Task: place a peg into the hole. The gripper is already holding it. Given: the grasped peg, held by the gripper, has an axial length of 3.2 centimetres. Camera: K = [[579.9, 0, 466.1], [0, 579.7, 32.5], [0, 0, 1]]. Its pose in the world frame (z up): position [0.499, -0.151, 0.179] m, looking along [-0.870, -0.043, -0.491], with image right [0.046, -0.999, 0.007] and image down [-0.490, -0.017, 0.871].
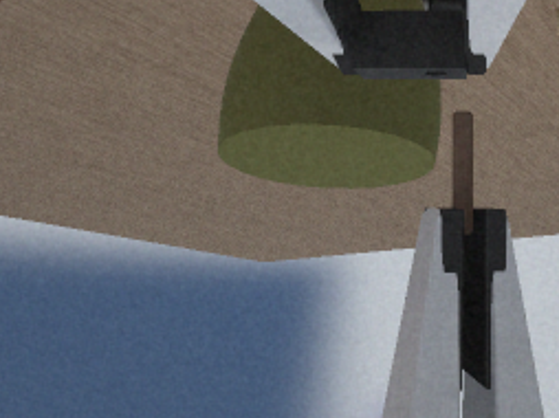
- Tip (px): [462, 111]
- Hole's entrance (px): [435, 73]
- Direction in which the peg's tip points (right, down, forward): [0.00, -0.96, 0.27]
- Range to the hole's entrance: 15.9 cm
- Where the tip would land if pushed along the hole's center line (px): [463, 75]
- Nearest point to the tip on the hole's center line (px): [435, 110]
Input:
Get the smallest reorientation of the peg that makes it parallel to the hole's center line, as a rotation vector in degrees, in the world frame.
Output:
[0, 0, 0]
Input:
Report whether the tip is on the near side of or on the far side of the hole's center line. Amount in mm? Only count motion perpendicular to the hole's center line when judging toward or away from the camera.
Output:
Can't tell exactly from this view: somewhere between 8.0 mm to the near side and 5.0 mm to the far side. I'd look again from closer, or from another side.
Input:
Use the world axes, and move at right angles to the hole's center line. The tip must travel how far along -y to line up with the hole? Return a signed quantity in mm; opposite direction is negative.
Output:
-7.6
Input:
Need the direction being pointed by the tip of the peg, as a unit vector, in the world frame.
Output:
[0.24, 0.01, -0.97]
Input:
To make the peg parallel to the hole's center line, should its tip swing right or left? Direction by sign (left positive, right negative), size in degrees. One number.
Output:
0
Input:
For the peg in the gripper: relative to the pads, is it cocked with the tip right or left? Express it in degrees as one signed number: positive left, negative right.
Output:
+1
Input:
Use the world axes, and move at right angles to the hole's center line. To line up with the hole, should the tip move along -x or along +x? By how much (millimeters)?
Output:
Can't tell exactly from this view: somewhere between 6.0 mm -x and 7.0 mm +x. I'd look again from closer, or from another side.
